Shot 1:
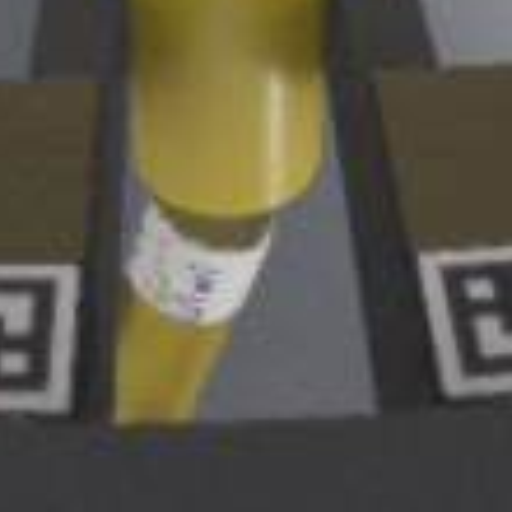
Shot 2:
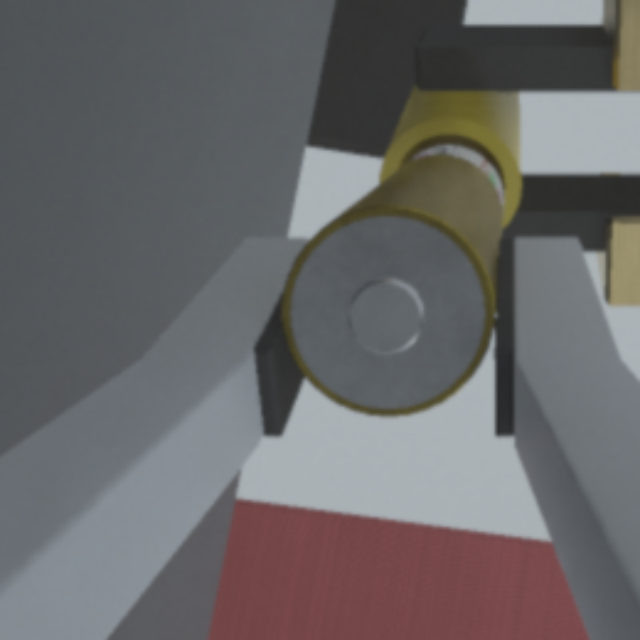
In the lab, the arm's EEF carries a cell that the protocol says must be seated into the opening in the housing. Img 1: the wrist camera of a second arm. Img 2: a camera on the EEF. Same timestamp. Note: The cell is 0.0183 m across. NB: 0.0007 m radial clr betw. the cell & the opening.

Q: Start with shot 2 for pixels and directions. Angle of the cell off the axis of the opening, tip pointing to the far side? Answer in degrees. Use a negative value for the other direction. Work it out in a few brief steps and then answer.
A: If it were straight, the cell would be seen about 25° from end-on
It's seen about 10° from end-on
Its tail end leans 25 - 10 = 15° to the near side, so its tip points to the far side
Answer: +15
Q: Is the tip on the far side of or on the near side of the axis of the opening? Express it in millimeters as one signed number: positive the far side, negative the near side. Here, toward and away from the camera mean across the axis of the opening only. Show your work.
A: Shot 2: tip at (448, 200), opening at (450, 185)
Shot 1: tip at (215, 205), opening at (226, 152)
Let g be the gap along the axis, d the offset away from shot 2's camera, and s the offset to the right in shot 2
s ≈ 0.2 mm
In shot 2 it looks 2.4 mm out along the axis: 0.41 g + 0.91 d = 2.4
In shot 1 it looks 7.7 mm out along the axis: 0.74 g - 0.15 d + 0.65 s = 7.7
Solving: g = 9.9 mm, d = -1.8 mm
Answer: -1.8
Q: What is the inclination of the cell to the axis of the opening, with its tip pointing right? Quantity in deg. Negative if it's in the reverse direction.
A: +3
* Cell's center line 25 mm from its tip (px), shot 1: (172, 314)
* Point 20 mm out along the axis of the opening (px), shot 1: (227, 250)
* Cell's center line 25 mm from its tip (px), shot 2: (434, 227)
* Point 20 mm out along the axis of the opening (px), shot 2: (440, 238)
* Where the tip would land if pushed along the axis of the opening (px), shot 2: (453, 177)
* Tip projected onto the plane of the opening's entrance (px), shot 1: (214, 155)
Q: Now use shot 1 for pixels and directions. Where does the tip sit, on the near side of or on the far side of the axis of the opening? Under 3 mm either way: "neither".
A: neither
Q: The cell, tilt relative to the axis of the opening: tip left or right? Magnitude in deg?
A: 16° right
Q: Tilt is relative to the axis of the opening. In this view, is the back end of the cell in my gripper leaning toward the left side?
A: Yes
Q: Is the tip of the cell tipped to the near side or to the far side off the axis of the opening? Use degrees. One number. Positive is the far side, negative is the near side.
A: +1
